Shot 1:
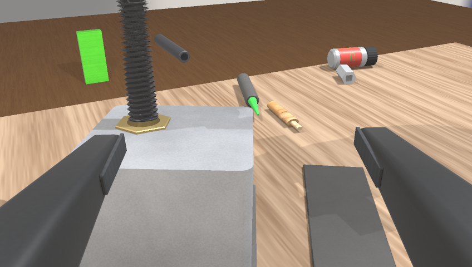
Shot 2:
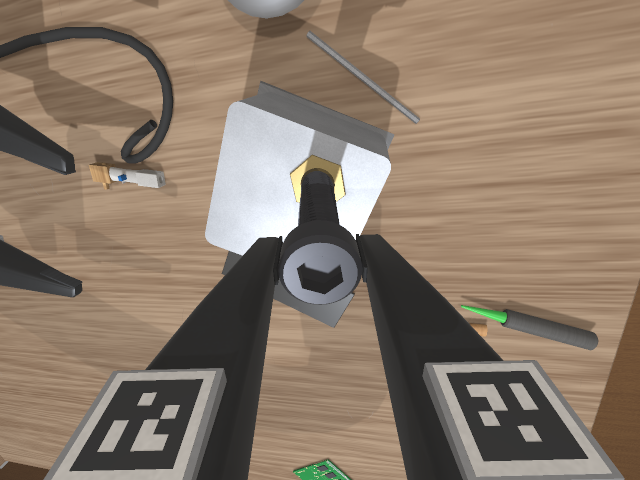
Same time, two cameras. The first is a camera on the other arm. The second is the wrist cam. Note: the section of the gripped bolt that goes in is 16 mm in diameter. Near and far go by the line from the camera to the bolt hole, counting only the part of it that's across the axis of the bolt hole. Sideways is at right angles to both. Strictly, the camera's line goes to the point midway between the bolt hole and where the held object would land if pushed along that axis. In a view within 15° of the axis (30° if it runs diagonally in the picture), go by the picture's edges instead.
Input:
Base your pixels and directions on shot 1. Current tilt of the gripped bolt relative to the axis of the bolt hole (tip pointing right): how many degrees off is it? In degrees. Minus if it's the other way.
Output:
0

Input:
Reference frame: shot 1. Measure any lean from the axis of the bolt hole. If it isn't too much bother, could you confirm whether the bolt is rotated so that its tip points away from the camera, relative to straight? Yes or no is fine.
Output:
No

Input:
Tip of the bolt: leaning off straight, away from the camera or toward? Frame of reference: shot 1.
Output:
Toward
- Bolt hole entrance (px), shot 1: (143, 121)
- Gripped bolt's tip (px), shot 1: (143, 118)
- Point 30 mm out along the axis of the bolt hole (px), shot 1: (138, 65)
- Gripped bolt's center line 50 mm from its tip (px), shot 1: (134, 20)
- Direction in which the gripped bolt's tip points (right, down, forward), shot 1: [0.04, 0.97, 0.25]
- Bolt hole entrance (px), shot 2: (317, 184)
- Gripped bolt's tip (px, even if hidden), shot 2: (317, 186)
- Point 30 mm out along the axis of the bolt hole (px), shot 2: (308, 208)
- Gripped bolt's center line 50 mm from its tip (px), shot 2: (318, 232)
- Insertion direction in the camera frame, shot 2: [0.14, -0.47, 0.87]
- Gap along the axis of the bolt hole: 1 mm
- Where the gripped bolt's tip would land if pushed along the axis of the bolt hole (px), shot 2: (317, 185)
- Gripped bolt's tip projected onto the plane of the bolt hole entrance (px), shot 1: (143, 121)

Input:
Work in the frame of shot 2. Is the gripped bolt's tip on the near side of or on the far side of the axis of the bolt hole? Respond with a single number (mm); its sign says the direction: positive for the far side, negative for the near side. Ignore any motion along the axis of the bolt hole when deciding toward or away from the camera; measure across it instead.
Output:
0
